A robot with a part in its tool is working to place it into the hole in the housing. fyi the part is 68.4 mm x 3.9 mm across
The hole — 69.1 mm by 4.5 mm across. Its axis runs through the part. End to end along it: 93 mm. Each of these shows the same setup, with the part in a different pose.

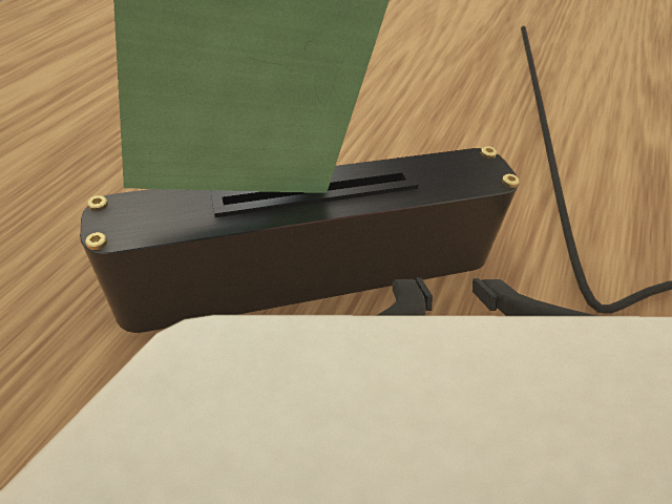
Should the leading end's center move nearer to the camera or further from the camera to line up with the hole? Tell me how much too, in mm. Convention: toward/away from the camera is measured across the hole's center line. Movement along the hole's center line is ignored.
further, 7 mm
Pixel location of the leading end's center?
(231, 187)

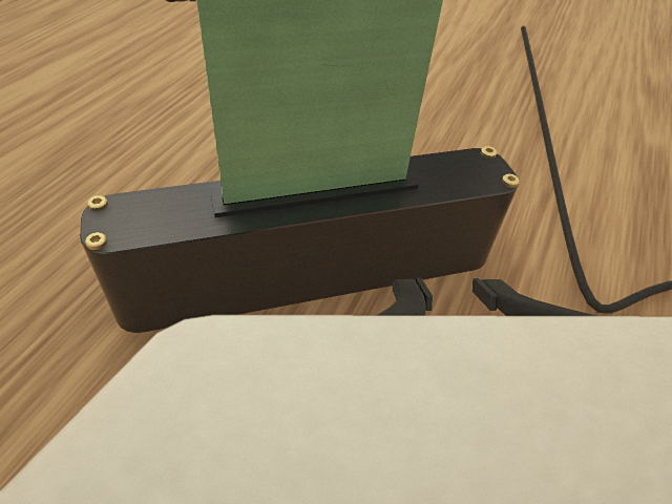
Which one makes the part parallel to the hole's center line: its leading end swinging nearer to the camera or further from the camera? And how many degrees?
0.0 degrees
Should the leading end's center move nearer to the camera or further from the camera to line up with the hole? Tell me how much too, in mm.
0 mm
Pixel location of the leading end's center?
(317, 187)

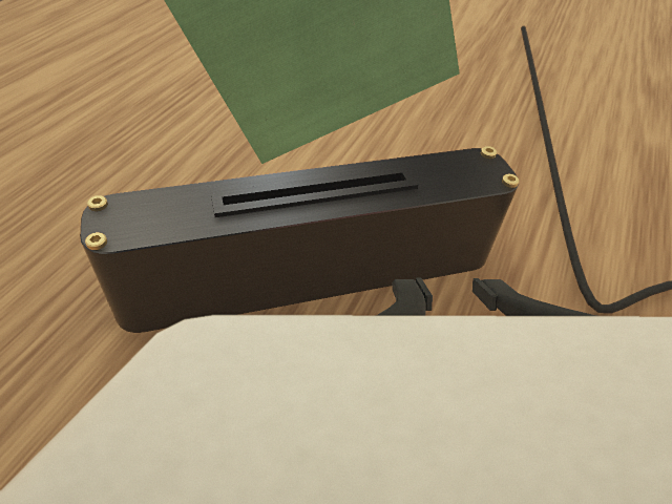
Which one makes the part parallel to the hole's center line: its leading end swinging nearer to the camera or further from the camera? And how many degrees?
nearer, 7.4 degrees
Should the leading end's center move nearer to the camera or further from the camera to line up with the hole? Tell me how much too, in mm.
further, 2 mm
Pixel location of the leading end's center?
(357, 116)

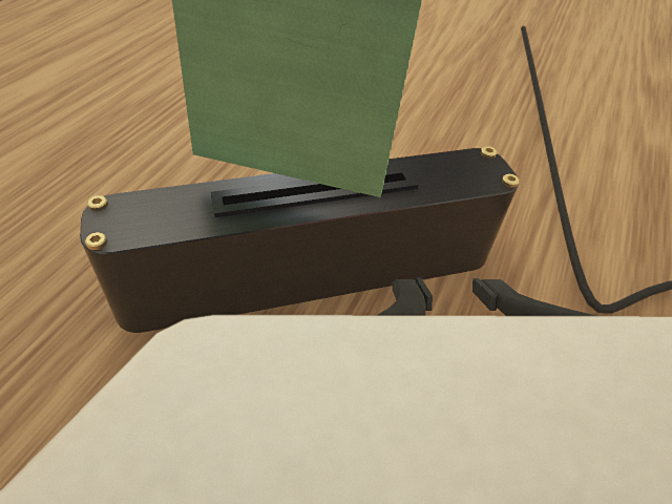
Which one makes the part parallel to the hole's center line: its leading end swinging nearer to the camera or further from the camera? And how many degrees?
further, 0.2 degrees
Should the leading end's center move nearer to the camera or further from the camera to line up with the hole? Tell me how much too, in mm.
further, 2 mm
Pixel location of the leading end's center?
(286, 172)

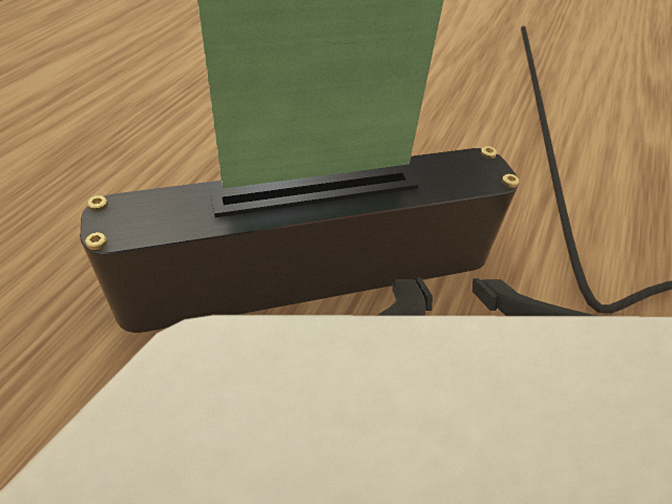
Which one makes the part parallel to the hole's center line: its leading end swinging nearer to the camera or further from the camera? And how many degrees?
nearer, 0.1 degrees
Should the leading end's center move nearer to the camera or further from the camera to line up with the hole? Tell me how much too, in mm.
0 mm
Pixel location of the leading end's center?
(318, 172)

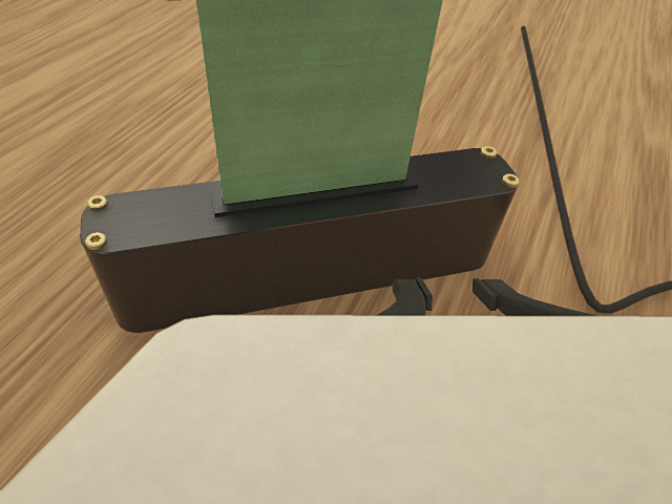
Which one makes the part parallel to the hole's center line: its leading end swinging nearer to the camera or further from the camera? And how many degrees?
further, 0.1 degrees
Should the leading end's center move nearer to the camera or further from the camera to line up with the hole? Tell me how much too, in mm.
0 mm
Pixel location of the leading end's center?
(317, 188)

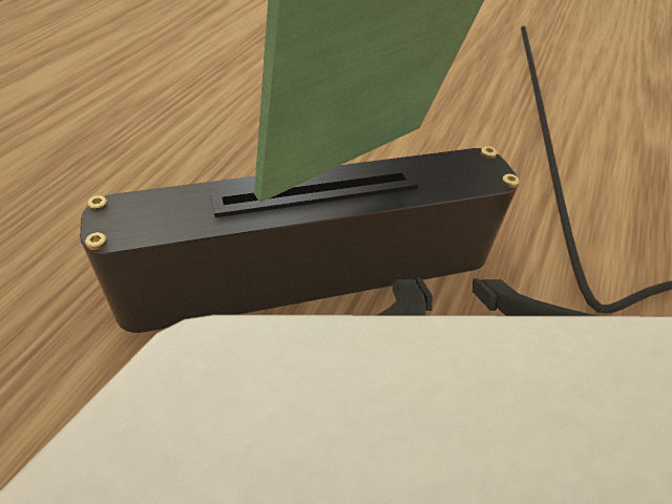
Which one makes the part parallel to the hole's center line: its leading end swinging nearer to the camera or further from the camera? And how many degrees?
nearer, 16.3 degrees
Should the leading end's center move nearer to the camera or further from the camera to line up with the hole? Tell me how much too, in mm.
0 mm
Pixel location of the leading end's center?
(342, 158)

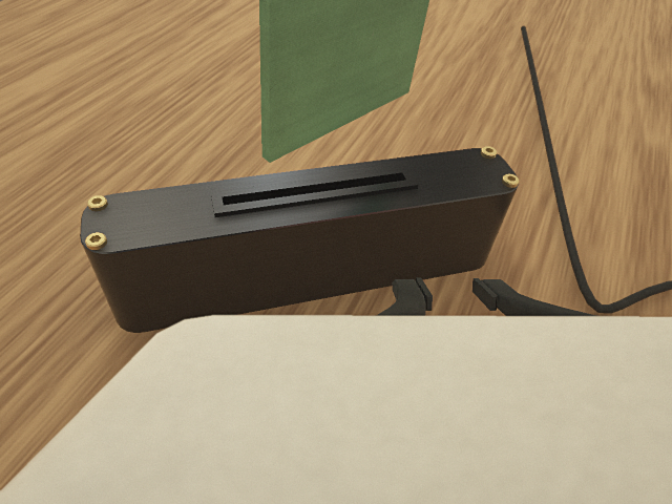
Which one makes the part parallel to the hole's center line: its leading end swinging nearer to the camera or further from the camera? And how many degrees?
nearer, 1.0 degrees
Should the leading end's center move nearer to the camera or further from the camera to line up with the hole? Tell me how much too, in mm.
nearer, 10 mm
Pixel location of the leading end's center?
(342, 122)
